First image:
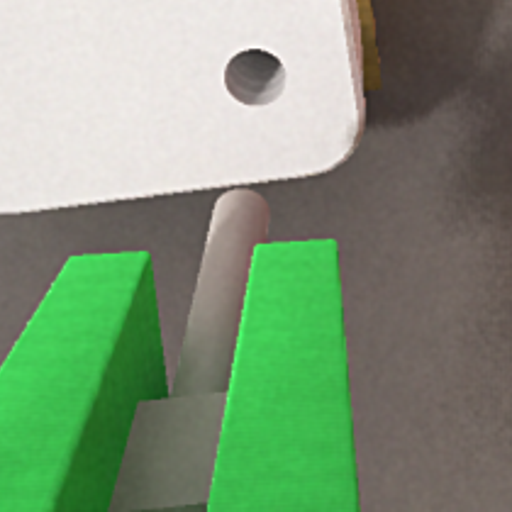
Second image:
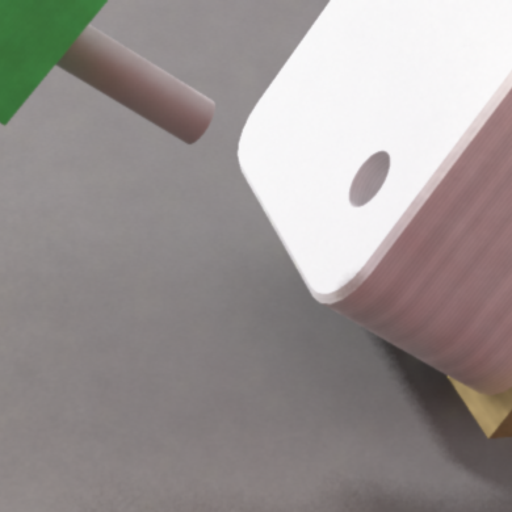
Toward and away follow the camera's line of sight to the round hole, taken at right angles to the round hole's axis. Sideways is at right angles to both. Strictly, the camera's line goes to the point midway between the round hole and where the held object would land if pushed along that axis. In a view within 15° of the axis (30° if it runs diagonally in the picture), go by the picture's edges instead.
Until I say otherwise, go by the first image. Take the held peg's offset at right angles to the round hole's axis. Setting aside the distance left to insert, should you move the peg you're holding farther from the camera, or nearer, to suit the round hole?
Nearer
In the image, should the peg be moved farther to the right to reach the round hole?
No
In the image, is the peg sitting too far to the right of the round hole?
Yes
